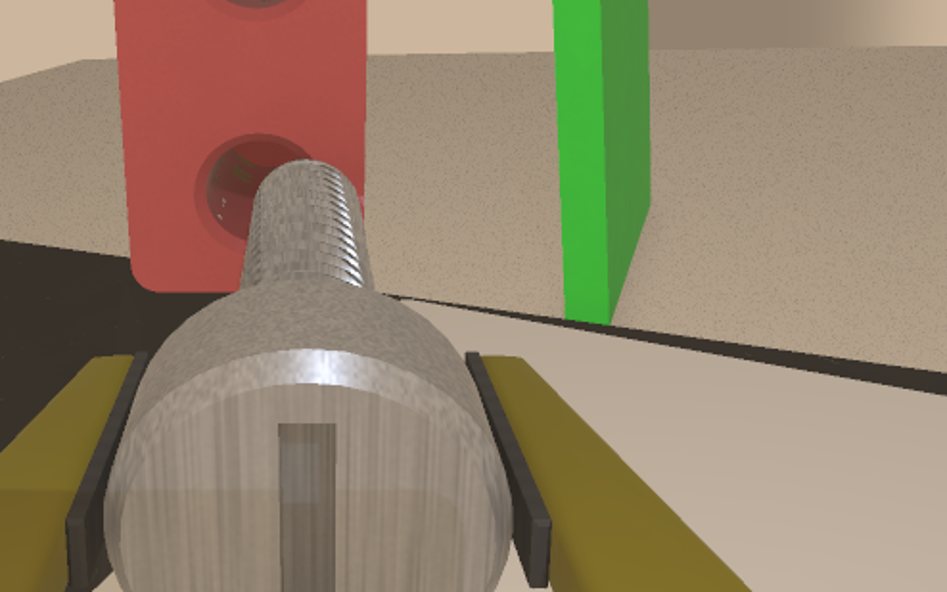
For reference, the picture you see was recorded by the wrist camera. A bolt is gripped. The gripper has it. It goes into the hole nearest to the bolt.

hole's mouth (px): (259, 196)
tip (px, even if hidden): (306, 207)
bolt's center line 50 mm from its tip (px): (306, 362)
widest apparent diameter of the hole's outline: 111 px
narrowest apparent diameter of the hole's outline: 103 px
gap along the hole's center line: 2.6 mm
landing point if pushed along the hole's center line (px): (306, 202)

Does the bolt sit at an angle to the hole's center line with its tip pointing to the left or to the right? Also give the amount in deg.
0°

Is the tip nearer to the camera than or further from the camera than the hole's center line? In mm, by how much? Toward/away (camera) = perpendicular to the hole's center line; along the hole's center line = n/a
further, 0.5 mm
